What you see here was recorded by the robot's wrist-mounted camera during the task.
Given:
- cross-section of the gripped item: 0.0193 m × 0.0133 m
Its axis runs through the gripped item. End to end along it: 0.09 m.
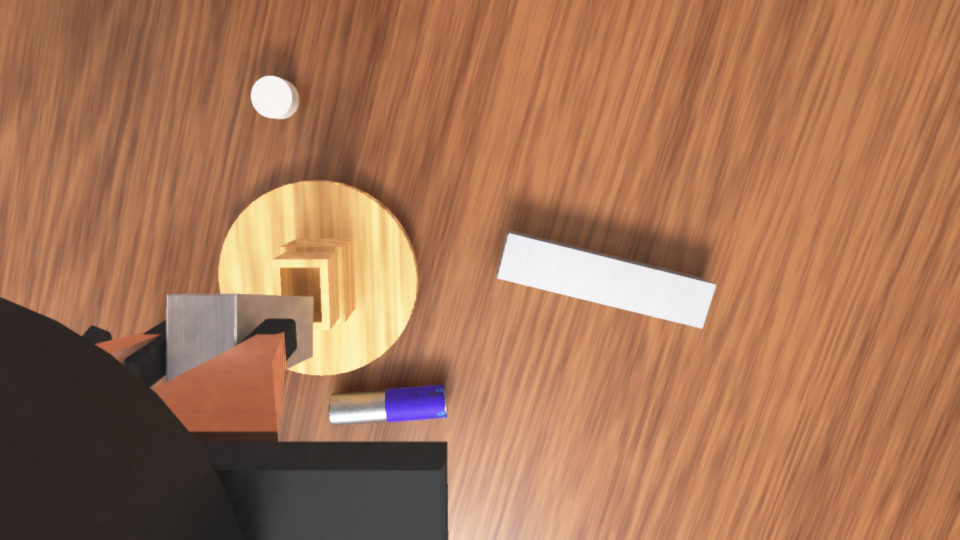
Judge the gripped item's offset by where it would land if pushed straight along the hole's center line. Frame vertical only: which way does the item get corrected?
Toward the top

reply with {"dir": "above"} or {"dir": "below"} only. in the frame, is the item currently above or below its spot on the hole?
{"dir": "below"}

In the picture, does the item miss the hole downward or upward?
It misses downward in the picture.

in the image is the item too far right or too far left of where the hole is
too far right

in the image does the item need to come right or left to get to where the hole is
left

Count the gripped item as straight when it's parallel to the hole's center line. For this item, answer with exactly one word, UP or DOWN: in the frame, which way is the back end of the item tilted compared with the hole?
UP

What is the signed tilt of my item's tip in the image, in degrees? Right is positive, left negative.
-4°
